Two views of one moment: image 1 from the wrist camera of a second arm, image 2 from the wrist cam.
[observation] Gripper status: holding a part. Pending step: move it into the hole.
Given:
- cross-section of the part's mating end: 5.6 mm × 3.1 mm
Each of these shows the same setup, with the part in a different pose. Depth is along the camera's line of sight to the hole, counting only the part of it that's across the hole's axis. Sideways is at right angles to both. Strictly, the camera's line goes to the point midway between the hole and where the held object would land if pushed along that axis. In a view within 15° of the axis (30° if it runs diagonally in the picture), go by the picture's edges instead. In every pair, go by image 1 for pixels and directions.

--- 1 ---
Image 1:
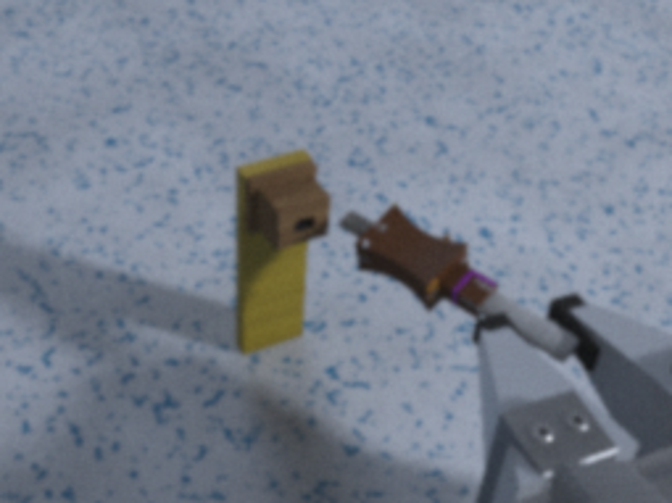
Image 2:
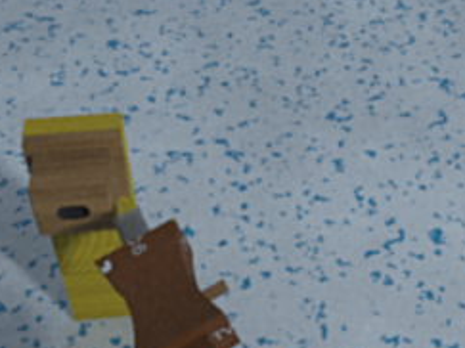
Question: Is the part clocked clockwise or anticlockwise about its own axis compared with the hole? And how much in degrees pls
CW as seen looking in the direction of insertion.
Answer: 15° anticlockwise
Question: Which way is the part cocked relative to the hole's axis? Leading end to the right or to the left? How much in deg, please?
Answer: 16° left
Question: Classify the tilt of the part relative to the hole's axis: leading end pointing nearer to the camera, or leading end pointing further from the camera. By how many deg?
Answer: 11° nearer
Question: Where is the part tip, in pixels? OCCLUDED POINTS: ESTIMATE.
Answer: [345, 218]

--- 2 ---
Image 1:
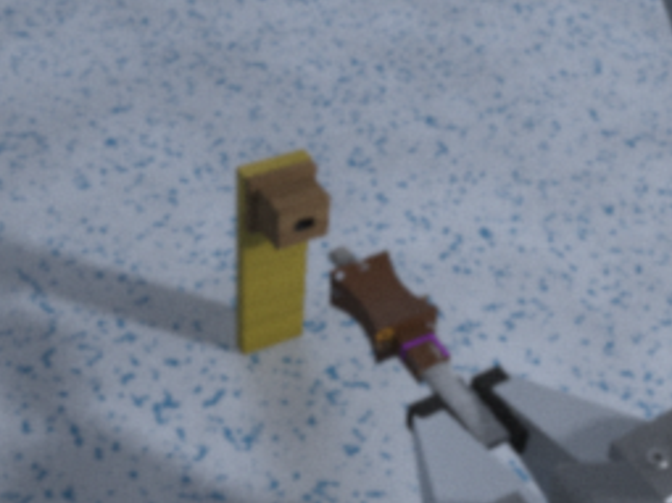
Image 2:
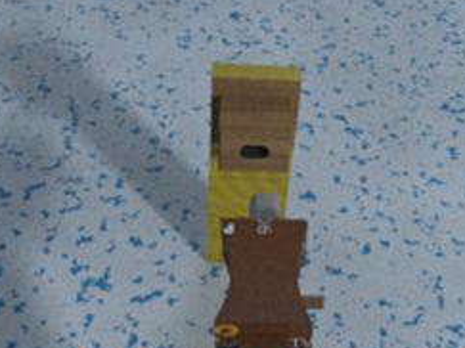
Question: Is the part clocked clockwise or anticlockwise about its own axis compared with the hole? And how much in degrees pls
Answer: 4° anticlockwise
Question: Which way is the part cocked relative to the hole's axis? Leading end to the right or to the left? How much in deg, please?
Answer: 1° right
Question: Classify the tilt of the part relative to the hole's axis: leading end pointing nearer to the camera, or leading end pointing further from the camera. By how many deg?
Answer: 1° further
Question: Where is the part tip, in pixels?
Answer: [337, 252]

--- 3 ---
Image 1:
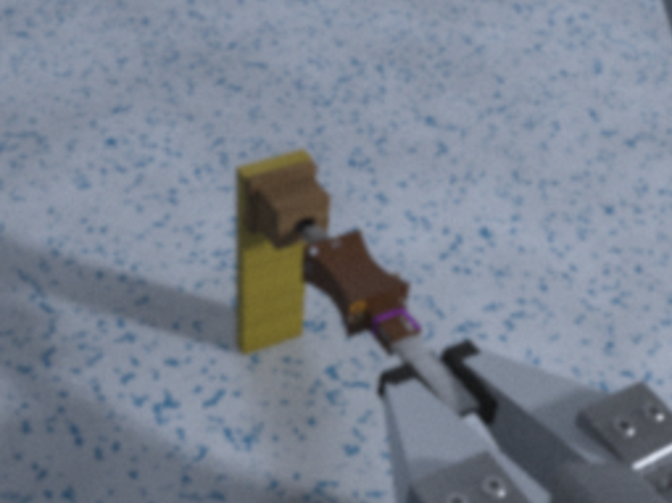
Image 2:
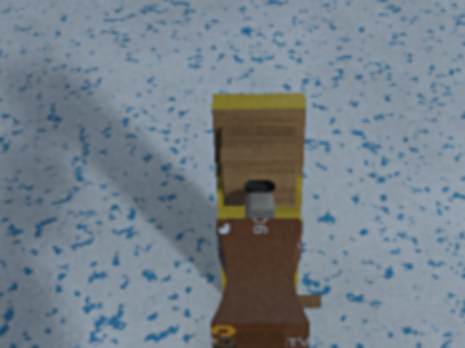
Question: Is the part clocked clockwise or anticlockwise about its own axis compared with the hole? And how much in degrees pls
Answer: 0°
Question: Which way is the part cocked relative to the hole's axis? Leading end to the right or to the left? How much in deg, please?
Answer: 0°
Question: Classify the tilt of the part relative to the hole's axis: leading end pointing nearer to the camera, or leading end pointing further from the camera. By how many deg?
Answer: 0°
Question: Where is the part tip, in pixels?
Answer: [310, 231]
